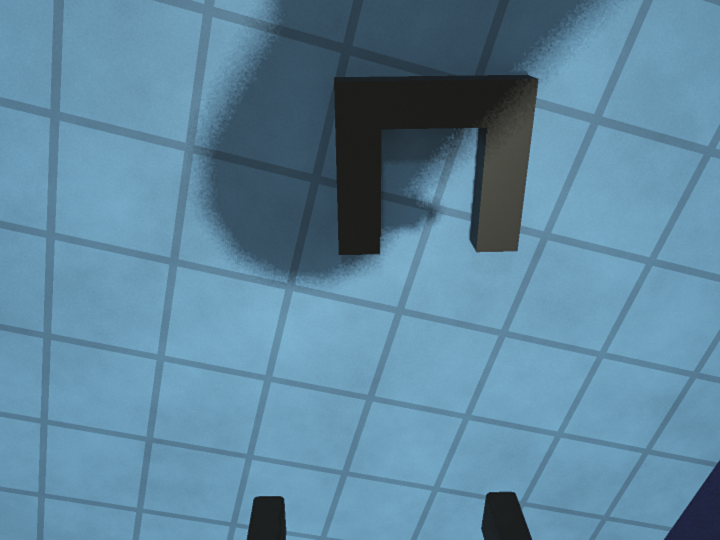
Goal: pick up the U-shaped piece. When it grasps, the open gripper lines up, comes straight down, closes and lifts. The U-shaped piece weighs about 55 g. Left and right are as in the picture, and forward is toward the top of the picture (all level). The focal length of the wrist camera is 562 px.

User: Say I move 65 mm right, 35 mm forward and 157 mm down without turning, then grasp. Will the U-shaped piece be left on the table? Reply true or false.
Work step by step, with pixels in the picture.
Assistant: Open fingertips: [453, 171] and [550, 171]
Their height above the table: 10 mm
Way in: clear.
The fingers overlap it by 5 mm from their tips.
Width at the pads: 19 mm
Once gripped, the pads press on it head-on.
Weight: about 55 g
Center of mass: [430, 153], 33 mm horizontally from the middle of where it's gripped
The pads can hold that.
Answer: false
